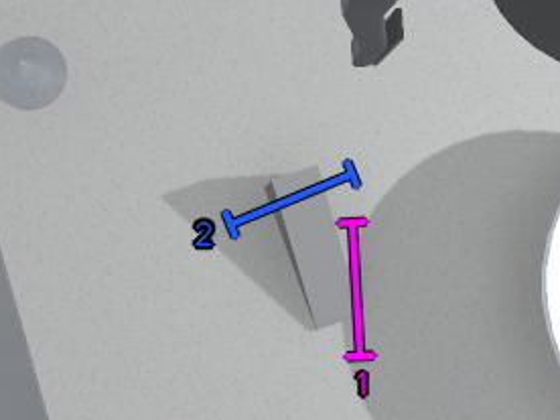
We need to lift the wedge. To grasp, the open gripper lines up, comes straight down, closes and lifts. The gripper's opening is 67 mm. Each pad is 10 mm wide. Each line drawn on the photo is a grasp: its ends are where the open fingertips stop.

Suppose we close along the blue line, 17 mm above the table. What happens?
It's held firmly, and lifts cleanly.
